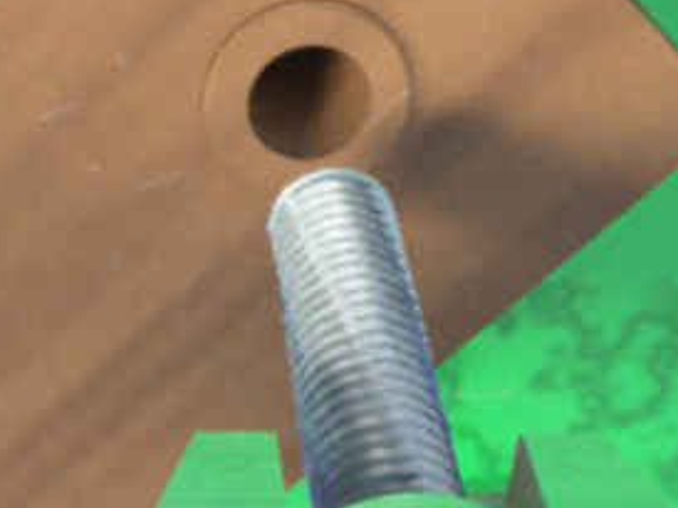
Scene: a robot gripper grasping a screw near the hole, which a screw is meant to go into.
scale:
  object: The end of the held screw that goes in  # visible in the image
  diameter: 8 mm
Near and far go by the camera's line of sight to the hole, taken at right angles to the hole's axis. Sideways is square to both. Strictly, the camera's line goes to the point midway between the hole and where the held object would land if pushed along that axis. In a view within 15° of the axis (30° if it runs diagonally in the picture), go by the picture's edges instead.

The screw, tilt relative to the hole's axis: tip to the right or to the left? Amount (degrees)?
Right, 4 deg
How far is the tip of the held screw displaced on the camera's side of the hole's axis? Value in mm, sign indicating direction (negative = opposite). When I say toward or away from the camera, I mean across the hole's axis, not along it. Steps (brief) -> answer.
Tip at (331, 218), hole at (309, 103)
Gap along the axis ≈ 10.5 mm
Pushed straight in, it lands at (307, 147)
Its miss has a component of 40.5 px further from the camera
Scale that way ≈ 13.5 px/mm
Offset = 40.5 / 13.5 = 3.0 mm
Answer: -3.0
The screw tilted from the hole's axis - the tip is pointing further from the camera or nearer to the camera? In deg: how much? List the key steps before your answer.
If it were straight, the screw would be seen about 29° from end-on
It's seen about 35° from end-on
Its back end leans 35 - 29 = 6° further from the camera, so its tip points nearer to the camera
Answer: Nearer, 6 deg
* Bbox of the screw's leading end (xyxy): [270, 166, 393, 267]
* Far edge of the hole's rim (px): (327, 156)
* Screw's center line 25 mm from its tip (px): (384, 487)
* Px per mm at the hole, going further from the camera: 13.7
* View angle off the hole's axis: 25 deg
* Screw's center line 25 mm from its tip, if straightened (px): (407, 441)
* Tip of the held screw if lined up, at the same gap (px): (333, 171)
